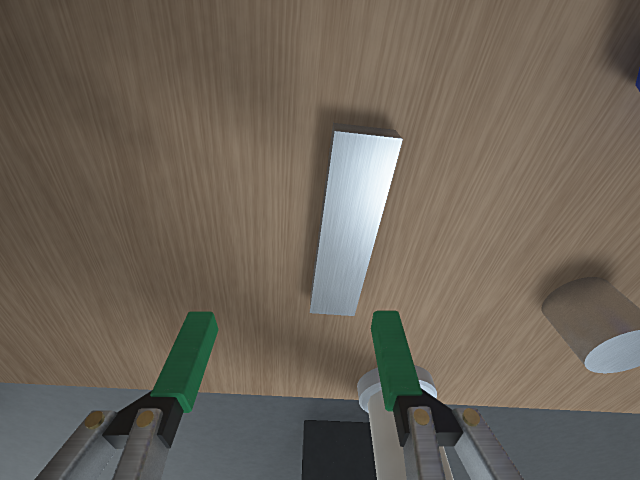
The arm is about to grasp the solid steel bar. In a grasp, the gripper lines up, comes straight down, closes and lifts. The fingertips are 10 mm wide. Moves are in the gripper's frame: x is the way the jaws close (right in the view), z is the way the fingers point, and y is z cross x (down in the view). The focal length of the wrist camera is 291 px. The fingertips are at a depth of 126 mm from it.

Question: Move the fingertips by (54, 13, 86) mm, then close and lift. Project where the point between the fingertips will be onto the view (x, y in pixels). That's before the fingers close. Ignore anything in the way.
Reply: (379, 233)

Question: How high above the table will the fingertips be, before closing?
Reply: 16 mm

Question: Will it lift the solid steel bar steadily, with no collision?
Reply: No
